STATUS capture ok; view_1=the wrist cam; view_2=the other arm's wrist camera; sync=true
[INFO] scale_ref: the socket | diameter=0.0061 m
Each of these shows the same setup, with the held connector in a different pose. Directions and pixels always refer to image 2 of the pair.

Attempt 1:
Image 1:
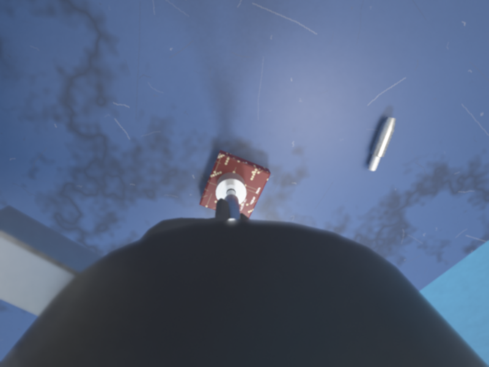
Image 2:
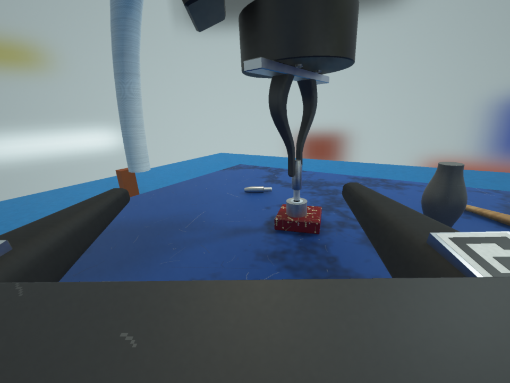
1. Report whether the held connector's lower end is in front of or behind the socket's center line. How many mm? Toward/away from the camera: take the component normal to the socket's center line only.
0 mm

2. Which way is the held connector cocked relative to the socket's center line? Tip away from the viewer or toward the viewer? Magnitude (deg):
0.0°
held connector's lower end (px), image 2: [296, 200]
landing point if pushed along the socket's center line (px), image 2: [296, 200]

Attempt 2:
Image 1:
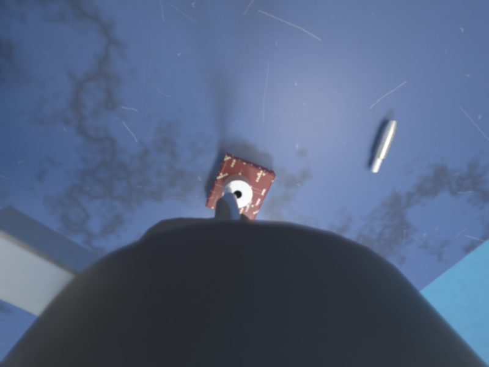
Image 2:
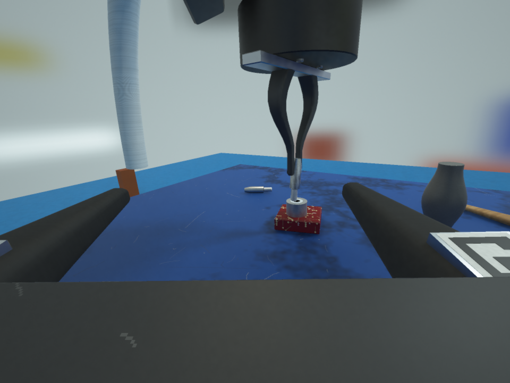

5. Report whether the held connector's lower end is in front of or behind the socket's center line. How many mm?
in front, 7 mm

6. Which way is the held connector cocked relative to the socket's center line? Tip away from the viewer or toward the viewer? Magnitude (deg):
toward, 5.4°
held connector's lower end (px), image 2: [293, 200]
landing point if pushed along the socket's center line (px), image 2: [293, 203]

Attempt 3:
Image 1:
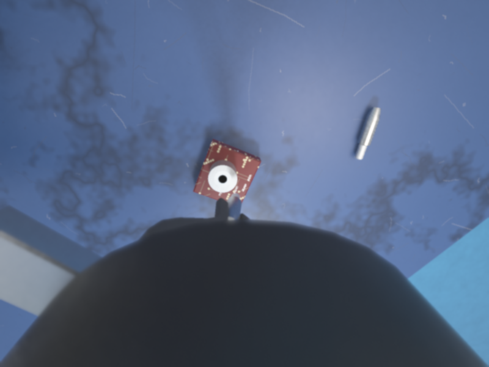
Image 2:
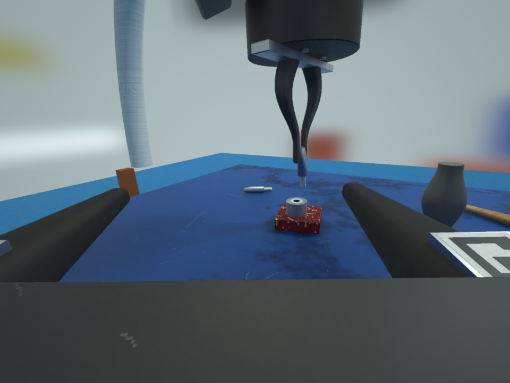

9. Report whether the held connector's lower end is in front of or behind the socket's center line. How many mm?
behind, 10 mm

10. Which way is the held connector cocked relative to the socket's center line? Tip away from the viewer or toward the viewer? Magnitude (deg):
away, 7.2°
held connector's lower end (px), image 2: [302, 186]
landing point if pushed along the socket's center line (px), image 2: [302, 197]

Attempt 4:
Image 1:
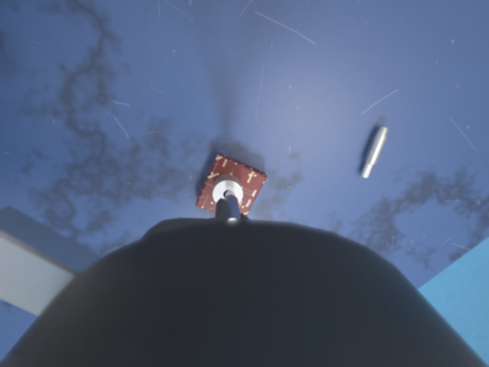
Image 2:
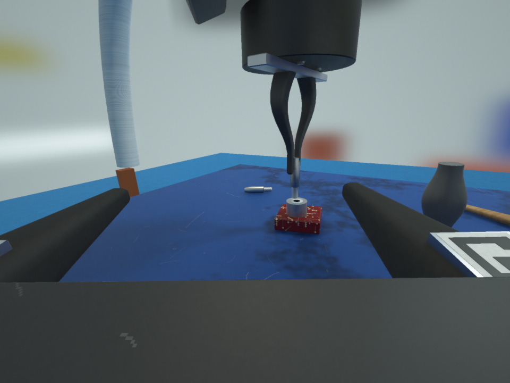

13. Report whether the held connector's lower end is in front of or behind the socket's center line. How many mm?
behind, 1 mm

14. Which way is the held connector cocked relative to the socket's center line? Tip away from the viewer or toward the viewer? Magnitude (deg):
0.0°
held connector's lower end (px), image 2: [294, 197]
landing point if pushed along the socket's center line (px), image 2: [294, 200]
